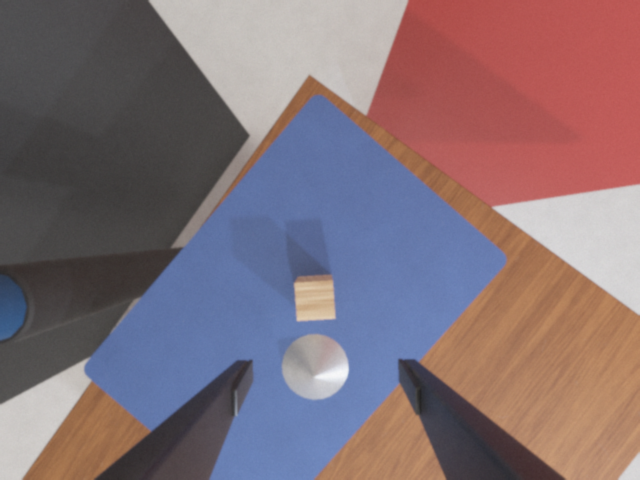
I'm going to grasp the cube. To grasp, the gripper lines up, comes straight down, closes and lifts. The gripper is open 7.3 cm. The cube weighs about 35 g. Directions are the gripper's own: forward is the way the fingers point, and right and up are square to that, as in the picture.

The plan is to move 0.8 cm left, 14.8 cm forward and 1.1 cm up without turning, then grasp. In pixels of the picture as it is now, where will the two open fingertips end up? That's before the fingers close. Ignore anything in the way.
(281, 289) and (352, 288)

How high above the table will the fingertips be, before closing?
3.2 cm

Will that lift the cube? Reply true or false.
true
